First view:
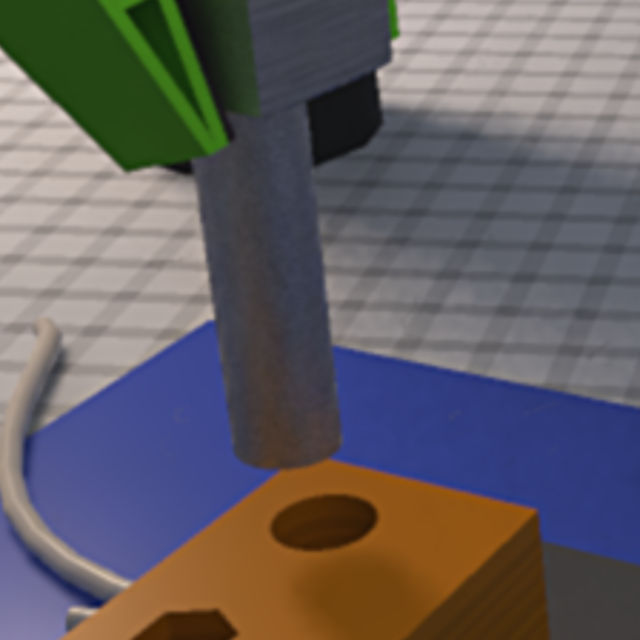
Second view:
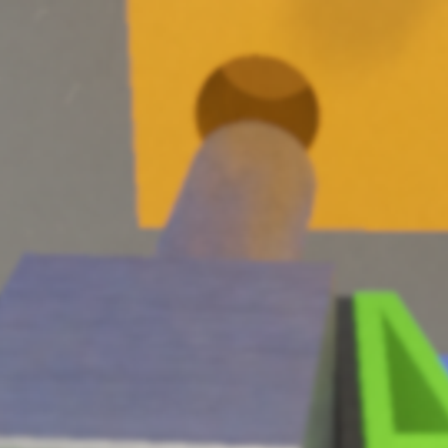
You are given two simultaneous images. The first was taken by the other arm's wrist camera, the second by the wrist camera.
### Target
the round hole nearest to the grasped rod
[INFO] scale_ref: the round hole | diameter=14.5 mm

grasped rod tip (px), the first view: [288, 444]
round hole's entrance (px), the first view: [324, 522]
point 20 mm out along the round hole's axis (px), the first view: [302, 390]
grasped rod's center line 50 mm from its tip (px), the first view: [241, 69]
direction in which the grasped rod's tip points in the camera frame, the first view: [-0.02, 0.86, 0.51]
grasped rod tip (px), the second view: [252, 184]
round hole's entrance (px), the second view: [257, 115]
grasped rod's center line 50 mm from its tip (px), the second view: [182, 400]
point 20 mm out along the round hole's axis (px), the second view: [244, 181]
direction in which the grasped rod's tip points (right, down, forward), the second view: [0.12, -0.45, 0.88]
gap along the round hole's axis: 11 mm
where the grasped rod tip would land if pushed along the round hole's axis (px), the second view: [258, 147]
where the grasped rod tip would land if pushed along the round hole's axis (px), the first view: [300, 516]
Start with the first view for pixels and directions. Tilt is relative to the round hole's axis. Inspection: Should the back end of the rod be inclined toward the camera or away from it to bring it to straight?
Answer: The back end should be inclined 2° toward the camera.
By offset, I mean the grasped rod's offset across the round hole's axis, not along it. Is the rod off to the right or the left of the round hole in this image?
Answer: The left
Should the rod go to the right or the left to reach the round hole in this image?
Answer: The right
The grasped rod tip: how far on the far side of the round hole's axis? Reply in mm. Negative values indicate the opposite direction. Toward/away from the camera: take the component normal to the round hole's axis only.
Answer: +2
